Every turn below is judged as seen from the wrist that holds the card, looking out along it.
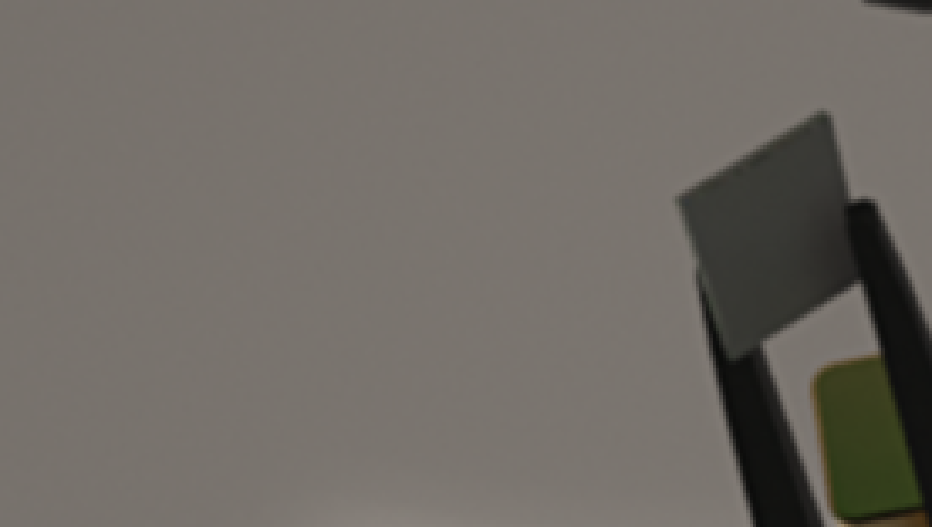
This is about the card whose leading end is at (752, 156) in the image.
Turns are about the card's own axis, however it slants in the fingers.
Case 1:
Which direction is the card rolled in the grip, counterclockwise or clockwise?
clockwise
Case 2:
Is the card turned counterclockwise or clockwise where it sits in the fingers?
clockwise
